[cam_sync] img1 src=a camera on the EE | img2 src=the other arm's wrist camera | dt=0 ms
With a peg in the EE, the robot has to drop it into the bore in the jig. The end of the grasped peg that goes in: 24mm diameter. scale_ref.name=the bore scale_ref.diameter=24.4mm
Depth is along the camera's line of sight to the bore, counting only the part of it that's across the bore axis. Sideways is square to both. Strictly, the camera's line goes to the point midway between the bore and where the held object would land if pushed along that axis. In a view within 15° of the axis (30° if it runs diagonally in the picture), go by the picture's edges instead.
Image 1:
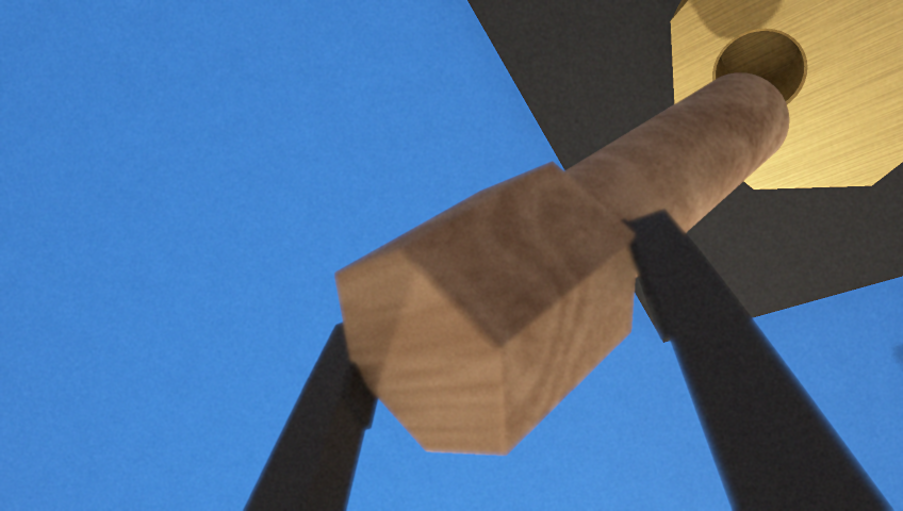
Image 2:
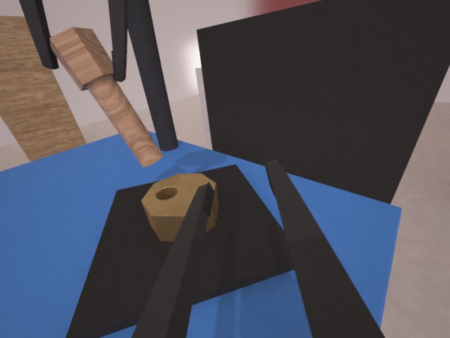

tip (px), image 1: (739, 120)
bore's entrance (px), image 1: (758, 73)
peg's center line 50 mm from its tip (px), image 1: (644, 190)
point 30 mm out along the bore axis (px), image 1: (758, 103)
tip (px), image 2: (153, 161)
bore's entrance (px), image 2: (166, 192)
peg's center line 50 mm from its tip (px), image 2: (123, 116)
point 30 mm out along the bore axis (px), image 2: (160, 170)
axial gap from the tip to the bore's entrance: 42 mm
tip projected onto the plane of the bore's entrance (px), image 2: (162, 192)
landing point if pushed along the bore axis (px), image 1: (742, 76)
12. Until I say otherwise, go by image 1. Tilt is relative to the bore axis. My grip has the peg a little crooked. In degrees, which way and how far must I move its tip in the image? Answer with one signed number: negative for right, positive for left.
20°
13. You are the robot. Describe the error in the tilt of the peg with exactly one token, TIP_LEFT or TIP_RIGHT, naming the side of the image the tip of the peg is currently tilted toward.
TIP_RIGHT
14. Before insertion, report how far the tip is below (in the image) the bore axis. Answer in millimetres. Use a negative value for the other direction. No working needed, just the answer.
1
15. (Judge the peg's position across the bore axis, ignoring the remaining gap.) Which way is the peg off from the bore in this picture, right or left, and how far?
Left, 4 mm
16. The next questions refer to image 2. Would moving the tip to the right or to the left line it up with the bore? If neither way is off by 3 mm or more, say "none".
right
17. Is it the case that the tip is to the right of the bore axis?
no
